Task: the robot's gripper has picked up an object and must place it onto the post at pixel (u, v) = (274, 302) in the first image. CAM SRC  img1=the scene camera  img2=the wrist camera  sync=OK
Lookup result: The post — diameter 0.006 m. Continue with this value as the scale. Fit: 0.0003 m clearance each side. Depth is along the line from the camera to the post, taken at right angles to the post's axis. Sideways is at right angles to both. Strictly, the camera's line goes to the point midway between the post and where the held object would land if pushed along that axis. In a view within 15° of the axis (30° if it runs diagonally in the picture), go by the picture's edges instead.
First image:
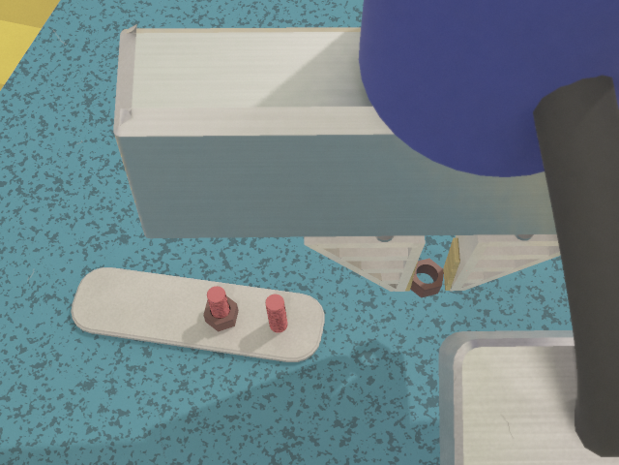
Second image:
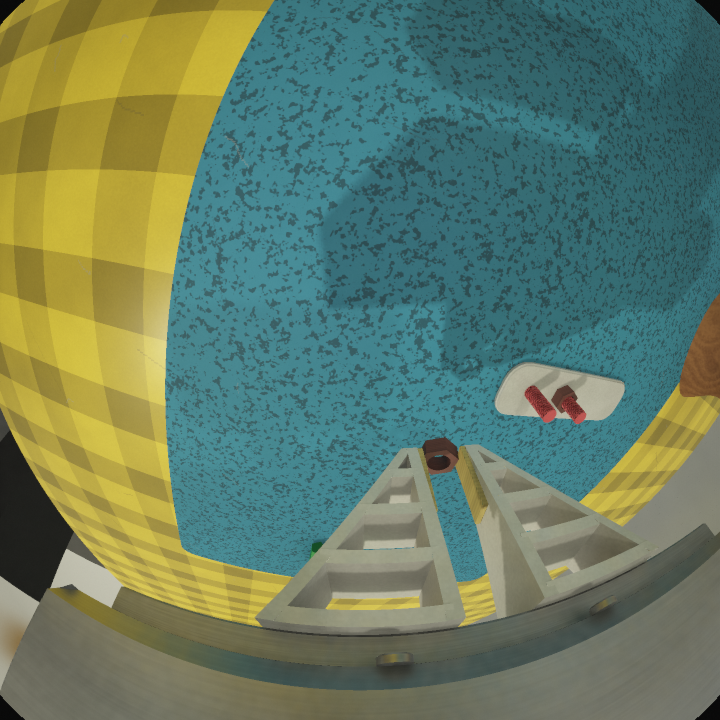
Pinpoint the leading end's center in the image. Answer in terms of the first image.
(423, 282)

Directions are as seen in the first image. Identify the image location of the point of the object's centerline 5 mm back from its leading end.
(427, 274)

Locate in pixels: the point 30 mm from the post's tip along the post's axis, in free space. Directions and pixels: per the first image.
(265, 251)

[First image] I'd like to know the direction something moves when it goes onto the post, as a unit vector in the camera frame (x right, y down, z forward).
[0.05, 0.53, 0.85]

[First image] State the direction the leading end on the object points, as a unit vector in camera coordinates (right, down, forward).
[-0.14, 0.54, 0.83]

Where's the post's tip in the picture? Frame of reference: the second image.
(550, 416)

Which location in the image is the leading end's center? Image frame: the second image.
(437, 449)

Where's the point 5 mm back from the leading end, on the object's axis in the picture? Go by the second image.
(438, 462)

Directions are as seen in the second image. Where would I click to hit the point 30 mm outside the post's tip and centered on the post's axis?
(595, 480)

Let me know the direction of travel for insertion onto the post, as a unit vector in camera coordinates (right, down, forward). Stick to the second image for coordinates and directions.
[-0.07, -0.51, 0.86]

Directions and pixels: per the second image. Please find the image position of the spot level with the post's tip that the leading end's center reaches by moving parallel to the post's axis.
(431, 431)

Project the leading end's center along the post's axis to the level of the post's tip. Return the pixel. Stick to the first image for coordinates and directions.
(422, 294)

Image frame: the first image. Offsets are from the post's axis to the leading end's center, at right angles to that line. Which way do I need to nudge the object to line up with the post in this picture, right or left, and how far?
Left, 45 mm

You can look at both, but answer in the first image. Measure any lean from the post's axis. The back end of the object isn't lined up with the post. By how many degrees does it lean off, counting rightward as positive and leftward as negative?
+11°

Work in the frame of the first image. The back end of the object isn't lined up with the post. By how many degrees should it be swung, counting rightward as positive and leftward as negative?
-11°

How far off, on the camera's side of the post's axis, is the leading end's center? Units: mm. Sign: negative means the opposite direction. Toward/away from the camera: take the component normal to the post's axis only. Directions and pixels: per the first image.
0
